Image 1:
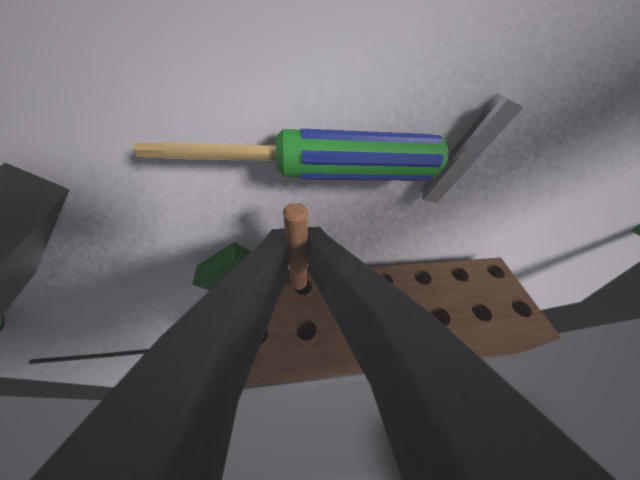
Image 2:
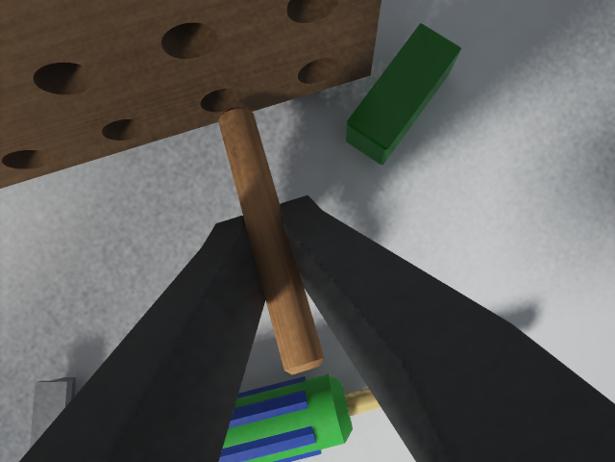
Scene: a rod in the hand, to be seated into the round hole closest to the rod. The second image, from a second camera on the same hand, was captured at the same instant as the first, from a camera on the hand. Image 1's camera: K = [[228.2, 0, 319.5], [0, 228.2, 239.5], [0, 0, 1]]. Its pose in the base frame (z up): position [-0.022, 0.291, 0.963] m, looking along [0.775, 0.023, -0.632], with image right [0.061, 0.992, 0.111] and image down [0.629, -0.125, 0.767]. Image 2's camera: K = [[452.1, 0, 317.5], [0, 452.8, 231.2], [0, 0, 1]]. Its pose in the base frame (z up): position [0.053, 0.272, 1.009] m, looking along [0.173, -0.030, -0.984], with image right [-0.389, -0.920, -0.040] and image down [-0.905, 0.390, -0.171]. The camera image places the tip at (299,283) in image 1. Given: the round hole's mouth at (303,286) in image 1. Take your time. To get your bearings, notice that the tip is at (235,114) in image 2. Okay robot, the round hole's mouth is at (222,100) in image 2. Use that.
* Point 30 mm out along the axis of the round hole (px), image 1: (302,262)
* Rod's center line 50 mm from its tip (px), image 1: (296,241)
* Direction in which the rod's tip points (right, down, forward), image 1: [-0.05, 0.57, 0.82]
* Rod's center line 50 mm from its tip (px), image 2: (280,278)
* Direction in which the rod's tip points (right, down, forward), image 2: [-0.29, -0.92, 0.26]
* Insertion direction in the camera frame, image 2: [-0.29, -0.94, 0.18]
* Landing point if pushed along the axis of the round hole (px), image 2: (230,98)
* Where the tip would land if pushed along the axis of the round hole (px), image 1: (299,286)
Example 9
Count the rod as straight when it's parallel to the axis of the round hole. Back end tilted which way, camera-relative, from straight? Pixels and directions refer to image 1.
Toward the camera.
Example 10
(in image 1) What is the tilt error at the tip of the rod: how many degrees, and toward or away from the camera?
5.1° away from the camera
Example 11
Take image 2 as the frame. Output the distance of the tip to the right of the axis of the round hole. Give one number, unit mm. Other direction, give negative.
2.5
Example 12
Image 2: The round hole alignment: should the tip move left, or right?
Left
